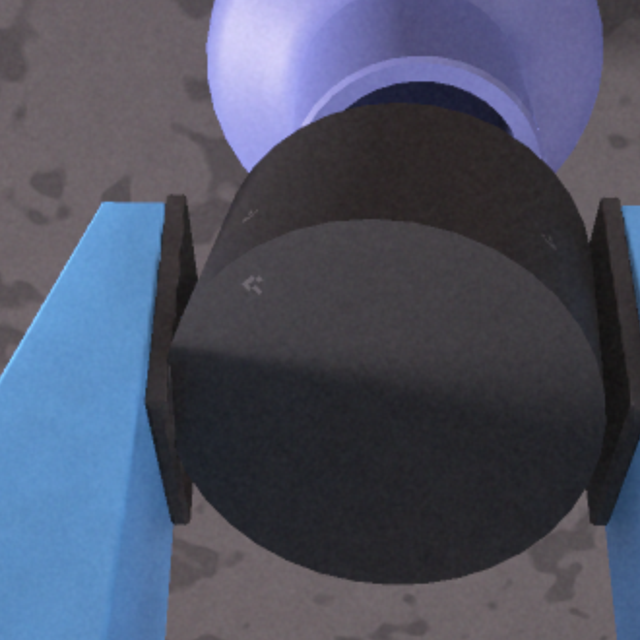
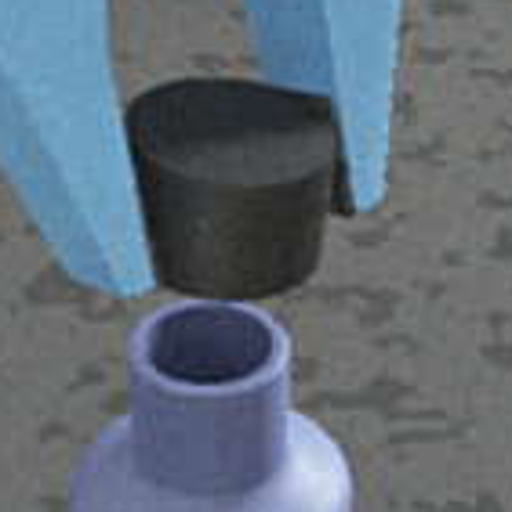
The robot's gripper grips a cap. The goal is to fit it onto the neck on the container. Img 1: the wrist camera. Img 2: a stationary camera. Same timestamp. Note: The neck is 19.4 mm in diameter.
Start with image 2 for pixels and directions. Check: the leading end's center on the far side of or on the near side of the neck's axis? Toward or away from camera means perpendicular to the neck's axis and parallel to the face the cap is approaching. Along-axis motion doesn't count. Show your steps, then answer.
Image 2: leading end at [218, 245], neck at [208, 344]
Image 1: leading end at [404, 276], neck at [417, 181]
Let g be the gap along the axis, d the offset away from image 2's camera, and s the offset to the right in image 2
s ≈ 1.4 mm
In image 2 it looks 11.8 mm out along the axis: 0.78 g + 0.63 d = 11.8
In image 1 it looks -1.6 mm across the axis (right is positive): -0.63 d - 0.77 s = -1.6
Solving: g = 14.5 mm, d = 0.8 mm
So: Far side
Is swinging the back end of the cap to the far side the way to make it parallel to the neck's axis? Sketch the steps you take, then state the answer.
If it were straight, the cap would be seen about 54° from end-on
It's seen about 57° from end-on
Its back end leans 57 - 54 = 3° to the far side, so its leading end points to the near side
So: No
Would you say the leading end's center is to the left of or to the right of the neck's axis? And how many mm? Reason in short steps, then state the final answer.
Leading end at [218, 245], neck at [208, 344]
Gap along the axis ≈ 14.5 mm
Pushed straight on, it lands at [219, 340]
Its miss has a component of 11.5 px right
Scale that way ≈ 8.28 px/mm
Offset = 11.5 / 8.28 = 1.4 mm
So: 1.4 mm right
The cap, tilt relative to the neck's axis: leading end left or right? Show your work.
Leading end at [218, 245]
10 mm back along its center line: [226, 173]
If it were straight, that would be at [217, 176]
The difference has a component of 9.1 px right
At about 8.71 px/mm, that's 9.1 / 8.71 = 1.0 mm
Its back end leans asin(1.0 / 10) = 6° that way, so its leading end points left
So: Left
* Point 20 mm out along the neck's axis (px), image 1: [433, 321]
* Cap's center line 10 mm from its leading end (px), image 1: [390, 358]
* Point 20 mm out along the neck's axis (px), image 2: [205, 211]
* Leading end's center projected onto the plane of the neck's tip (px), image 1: [396, 180]
